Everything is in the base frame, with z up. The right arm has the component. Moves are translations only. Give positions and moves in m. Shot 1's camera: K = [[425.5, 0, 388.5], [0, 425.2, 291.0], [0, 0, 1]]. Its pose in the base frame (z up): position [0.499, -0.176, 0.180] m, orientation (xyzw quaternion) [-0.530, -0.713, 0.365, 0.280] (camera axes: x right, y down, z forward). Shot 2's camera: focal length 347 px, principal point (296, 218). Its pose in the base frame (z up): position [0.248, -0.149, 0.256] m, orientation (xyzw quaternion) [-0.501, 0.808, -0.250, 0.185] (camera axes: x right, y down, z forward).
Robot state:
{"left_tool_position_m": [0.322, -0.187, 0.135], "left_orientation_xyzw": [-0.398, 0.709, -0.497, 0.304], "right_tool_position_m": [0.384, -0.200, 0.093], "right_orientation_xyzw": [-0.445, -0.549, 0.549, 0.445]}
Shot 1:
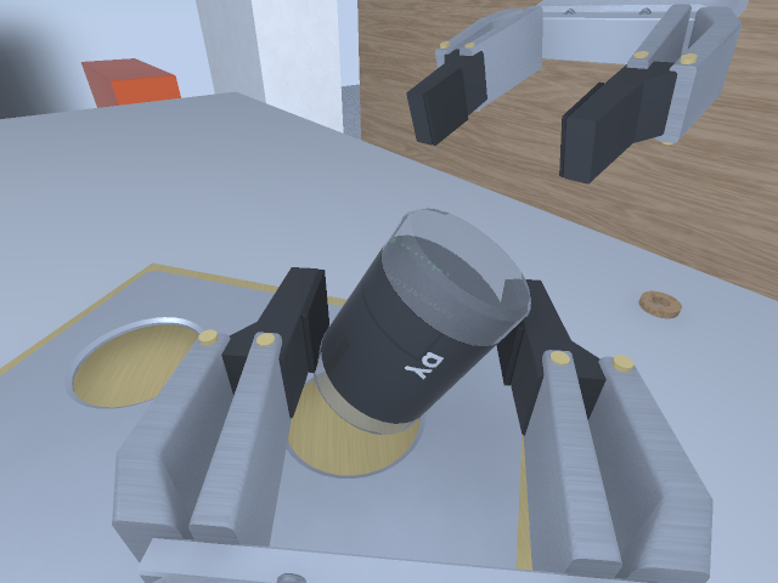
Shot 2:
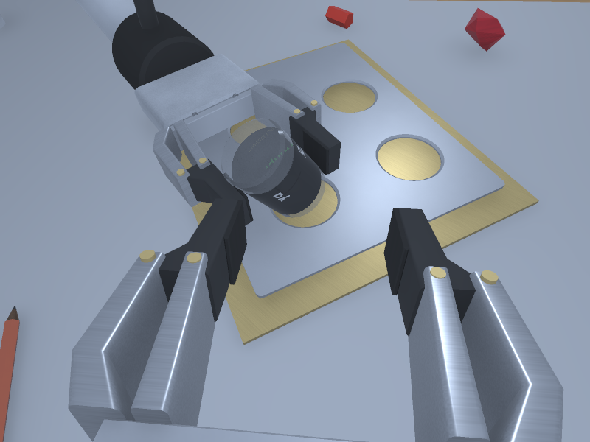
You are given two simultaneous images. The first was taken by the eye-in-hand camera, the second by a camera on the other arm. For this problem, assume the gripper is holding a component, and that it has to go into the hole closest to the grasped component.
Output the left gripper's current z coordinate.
0.135 m
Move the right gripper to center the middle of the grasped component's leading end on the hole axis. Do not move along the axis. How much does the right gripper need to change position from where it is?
[0.002, -0.005, 0.000]
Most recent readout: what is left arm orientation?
[-0.398, 0.709, -0.497, 0.304]
